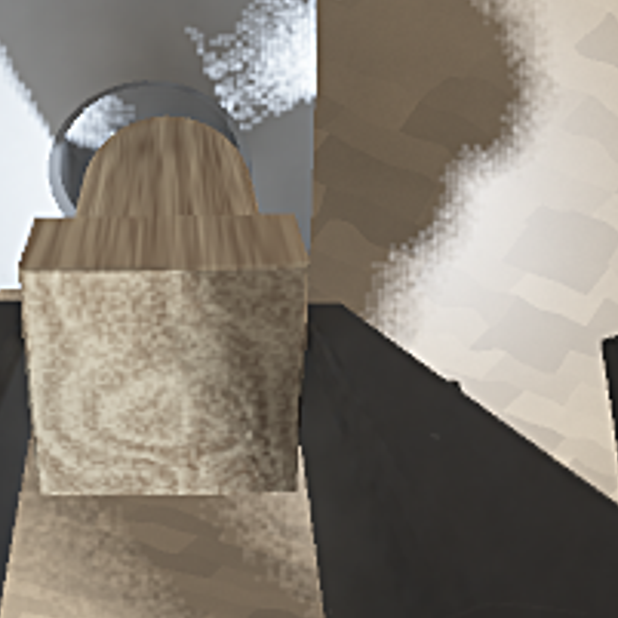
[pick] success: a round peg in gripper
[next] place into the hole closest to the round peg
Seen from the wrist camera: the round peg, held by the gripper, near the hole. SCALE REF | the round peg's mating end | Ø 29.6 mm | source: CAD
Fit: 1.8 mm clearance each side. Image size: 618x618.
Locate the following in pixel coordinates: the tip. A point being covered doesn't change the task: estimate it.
[167, 194]
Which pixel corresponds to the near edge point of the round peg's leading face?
[164, 124]
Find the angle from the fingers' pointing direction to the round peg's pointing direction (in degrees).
0°
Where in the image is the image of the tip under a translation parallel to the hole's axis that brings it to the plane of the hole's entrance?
[165, 170]
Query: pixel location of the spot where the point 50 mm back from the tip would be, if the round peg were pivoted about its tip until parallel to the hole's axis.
[182, 395]
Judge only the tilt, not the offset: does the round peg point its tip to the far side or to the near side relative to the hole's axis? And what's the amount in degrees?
Far side, 11°
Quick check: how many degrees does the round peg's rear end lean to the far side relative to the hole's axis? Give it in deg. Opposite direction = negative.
-11
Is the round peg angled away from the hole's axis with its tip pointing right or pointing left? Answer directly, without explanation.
Right
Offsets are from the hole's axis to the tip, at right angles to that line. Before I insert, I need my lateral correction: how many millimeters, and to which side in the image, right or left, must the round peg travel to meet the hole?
2.9 mm, left
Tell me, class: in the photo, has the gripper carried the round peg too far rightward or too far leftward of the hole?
It has carried it too far rightward.
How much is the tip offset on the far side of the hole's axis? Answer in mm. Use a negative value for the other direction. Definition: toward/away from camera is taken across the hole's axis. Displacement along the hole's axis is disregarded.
-0.3
